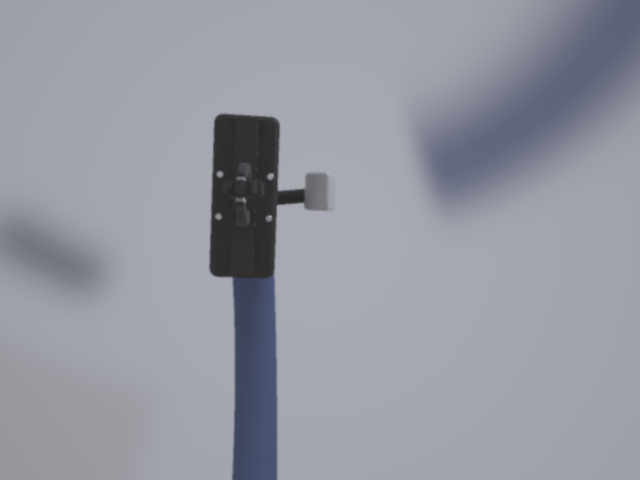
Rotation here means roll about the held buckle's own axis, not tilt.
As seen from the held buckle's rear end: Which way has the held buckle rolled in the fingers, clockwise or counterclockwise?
clockwise

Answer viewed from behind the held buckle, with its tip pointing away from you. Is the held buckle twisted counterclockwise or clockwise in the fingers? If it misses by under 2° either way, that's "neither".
clockwise

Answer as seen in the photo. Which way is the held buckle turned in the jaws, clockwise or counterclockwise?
counterclockwise
